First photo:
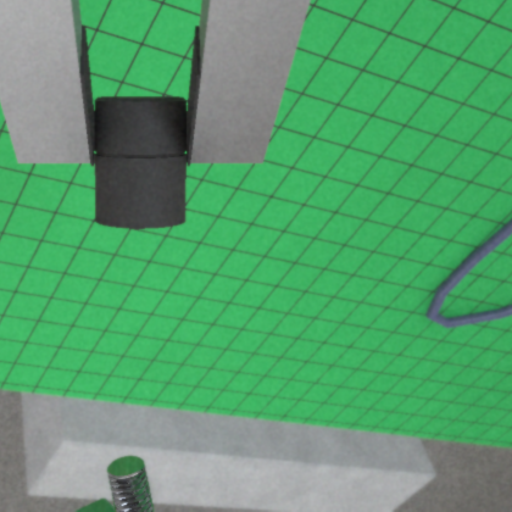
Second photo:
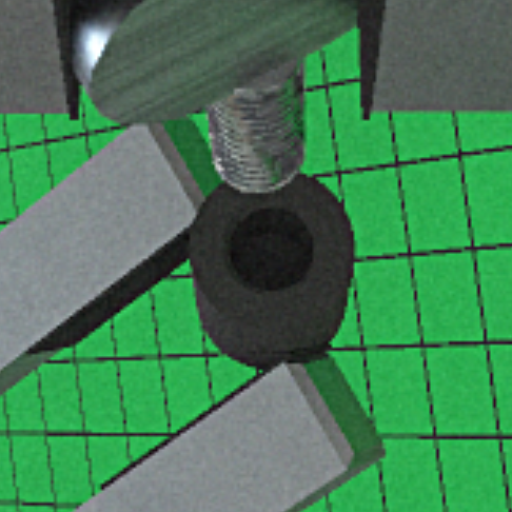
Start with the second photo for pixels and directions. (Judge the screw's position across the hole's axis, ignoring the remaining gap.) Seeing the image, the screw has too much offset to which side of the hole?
The left

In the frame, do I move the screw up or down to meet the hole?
up

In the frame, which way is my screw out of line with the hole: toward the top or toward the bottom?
bottom

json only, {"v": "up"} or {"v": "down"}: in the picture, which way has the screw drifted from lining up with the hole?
{"v": "down"}

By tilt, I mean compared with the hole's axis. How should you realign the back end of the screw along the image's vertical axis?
Tilt it down

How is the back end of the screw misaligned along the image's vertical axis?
Tilted up
